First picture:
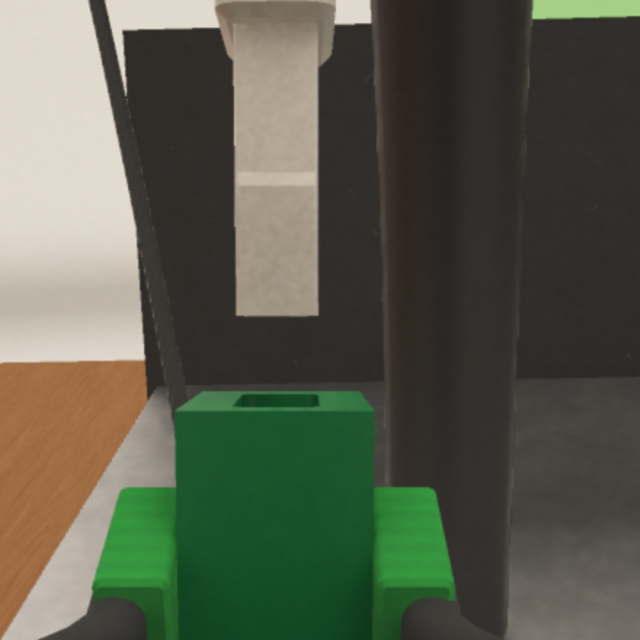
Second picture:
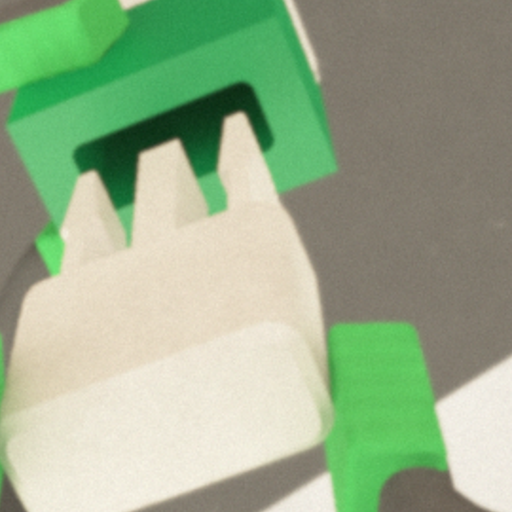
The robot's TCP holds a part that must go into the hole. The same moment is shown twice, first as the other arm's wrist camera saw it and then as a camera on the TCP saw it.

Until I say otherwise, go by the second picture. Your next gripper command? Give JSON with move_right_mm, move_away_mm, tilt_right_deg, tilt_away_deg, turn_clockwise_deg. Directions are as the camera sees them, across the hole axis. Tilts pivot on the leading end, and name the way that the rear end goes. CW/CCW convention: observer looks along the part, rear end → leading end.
{"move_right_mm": -0.2, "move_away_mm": 0.0, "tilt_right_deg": 0, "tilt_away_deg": 0, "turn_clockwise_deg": 0}
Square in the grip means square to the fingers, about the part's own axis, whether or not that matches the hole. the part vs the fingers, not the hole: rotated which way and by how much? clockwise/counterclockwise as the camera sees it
counterclockwise, 22°
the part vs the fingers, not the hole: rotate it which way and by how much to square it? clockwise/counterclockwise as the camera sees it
clockwise, 22°
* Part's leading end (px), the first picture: (279, 315)
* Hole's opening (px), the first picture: (278, 400)
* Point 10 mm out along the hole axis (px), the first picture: (277, 292)
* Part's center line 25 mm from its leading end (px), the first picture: (277, 35)
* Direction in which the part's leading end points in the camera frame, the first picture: [0.00, 0.99, 0.17]
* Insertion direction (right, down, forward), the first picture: [0.00, 0.99, 0.17]
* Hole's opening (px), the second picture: (173, 148)
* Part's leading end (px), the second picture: (174, 178)
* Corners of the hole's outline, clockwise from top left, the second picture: (67, 149), (249, 76), (278, 147), (100, 216)
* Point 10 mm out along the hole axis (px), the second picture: (171, 187)
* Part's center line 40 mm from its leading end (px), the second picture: (165, 388)
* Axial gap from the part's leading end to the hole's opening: 0.008 m
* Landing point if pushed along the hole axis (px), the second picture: (175, 148)
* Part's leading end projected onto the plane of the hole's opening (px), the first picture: (279, 399)
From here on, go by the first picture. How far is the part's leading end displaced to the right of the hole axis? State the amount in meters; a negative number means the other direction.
0.000
